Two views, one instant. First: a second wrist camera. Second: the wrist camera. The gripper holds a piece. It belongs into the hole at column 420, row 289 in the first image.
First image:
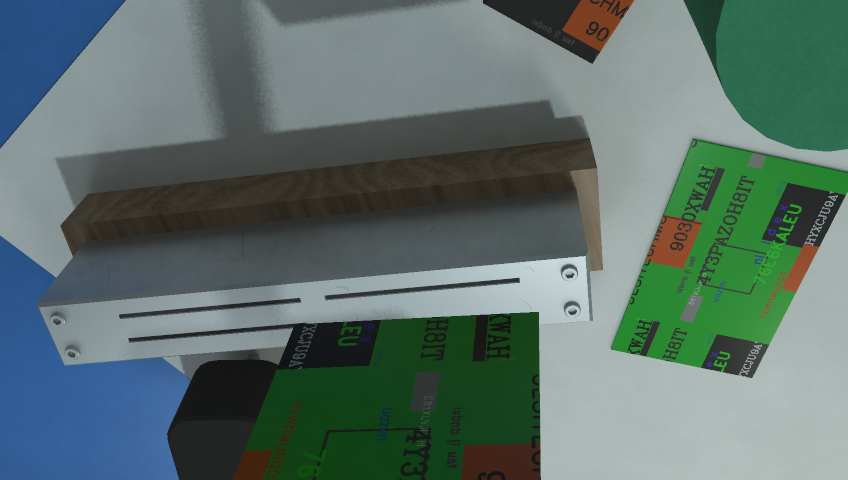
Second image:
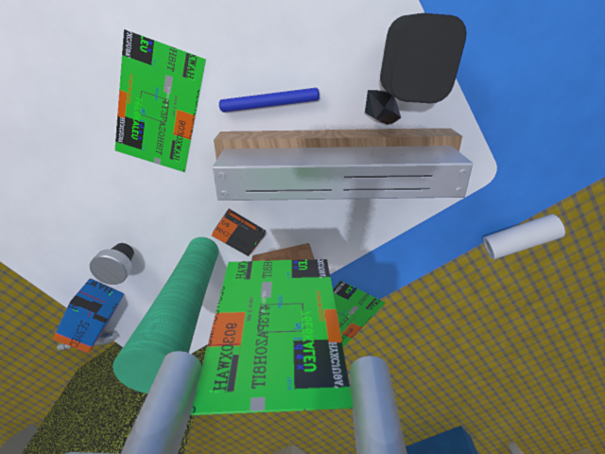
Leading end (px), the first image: (414, 319)
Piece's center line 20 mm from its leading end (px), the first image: (402, 378)
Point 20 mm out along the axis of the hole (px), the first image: (415, 332)
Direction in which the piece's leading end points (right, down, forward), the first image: [0.11, -0.51, 0.85]
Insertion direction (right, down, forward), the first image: [0.06, -0.50, 0.86]
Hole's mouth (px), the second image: (288, 190)
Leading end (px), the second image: (278, 260)
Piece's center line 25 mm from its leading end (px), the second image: (276, 290)
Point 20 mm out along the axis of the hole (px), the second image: (287, 204)
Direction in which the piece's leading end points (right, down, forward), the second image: [-0.04, -0.50, 0.87]
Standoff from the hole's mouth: 45.2 mm
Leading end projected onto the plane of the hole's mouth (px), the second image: (282, 221)
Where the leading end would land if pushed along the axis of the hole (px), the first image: (427, 219)
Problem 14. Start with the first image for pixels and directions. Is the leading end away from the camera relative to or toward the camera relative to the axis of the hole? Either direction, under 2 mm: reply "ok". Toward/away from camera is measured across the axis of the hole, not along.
Toward
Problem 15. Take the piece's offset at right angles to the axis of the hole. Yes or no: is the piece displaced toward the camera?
Yes
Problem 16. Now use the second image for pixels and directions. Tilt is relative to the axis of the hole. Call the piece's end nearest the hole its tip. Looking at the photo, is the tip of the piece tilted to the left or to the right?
To the left.
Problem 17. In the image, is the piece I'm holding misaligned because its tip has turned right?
No
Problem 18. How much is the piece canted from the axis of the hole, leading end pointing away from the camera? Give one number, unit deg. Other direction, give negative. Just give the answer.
0
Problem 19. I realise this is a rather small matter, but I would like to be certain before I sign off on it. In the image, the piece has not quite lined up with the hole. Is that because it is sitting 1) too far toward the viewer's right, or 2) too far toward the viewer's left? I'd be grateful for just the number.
2
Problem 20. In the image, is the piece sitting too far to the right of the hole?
No
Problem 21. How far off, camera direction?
22.1 mm too far from the camera.
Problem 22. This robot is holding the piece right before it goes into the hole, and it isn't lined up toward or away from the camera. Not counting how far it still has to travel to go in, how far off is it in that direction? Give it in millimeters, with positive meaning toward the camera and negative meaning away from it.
-22.1 mm
